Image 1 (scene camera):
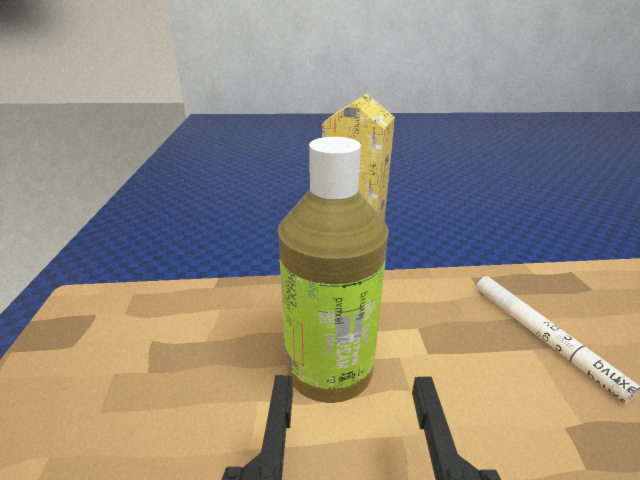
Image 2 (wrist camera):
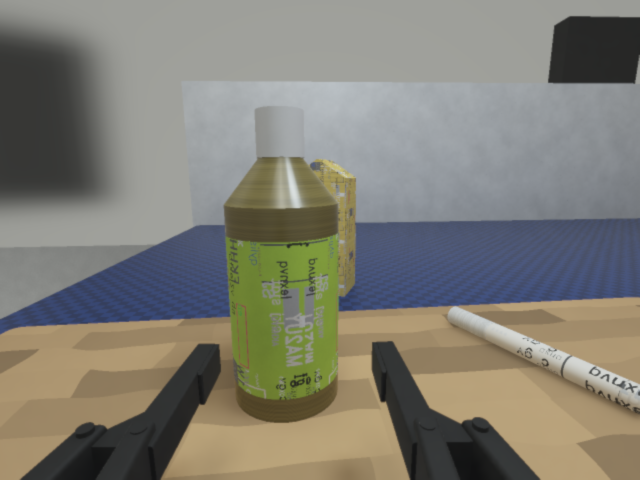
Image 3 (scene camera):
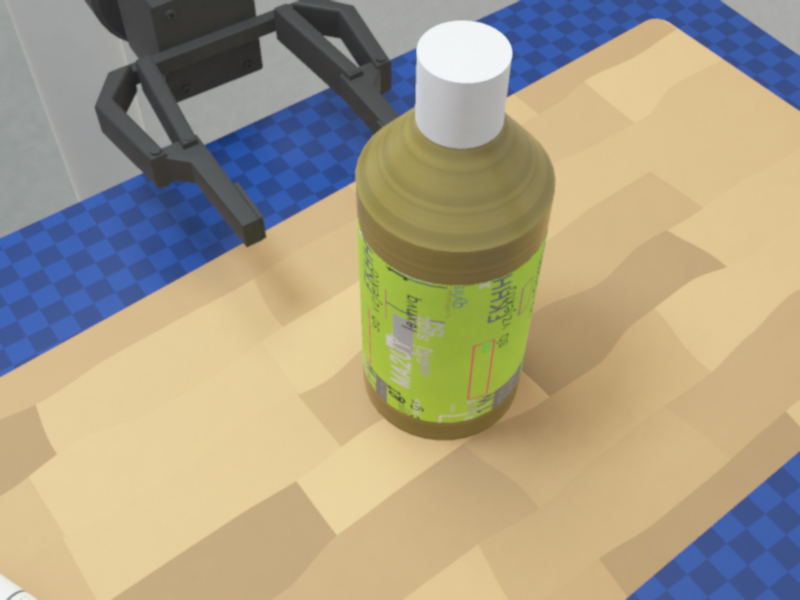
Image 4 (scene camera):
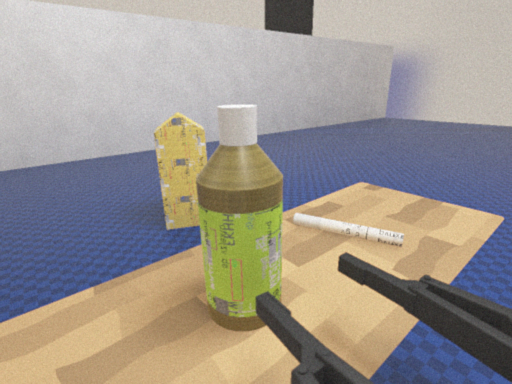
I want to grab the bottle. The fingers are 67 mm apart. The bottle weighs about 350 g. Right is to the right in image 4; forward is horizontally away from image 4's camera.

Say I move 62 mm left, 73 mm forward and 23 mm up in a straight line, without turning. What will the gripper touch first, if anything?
The bottle
